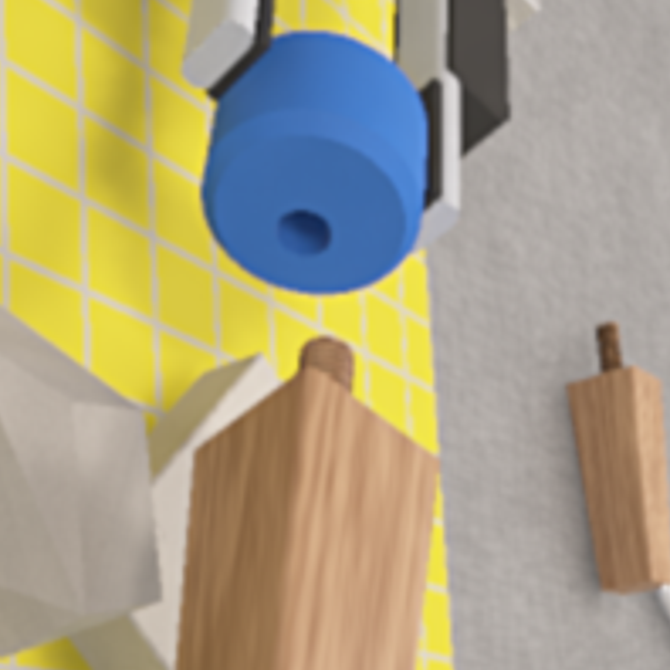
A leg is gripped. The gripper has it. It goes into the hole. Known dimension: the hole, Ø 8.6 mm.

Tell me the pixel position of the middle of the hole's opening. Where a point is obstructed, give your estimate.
(304, 233)

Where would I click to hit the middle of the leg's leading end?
(327, 355)

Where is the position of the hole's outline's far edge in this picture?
(301, 255)

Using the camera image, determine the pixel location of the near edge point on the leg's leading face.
(330, 334)

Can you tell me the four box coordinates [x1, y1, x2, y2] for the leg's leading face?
[299, 334, 355, 375]

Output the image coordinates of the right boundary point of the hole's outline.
(332, 237)

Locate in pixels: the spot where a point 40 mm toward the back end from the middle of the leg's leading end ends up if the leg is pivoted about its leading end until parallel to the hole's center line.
(303, 592)

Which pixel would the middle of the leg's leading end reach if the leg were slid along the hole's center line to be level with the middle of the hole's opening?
(342, 210)

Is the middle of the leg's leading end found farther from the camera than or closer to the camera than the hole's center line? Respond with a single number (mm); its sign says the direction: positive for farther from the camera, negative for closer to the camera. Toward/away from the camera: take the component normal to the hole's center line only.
-5

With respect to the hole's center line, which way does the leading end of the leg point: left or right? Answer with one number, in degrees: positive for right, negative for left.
0
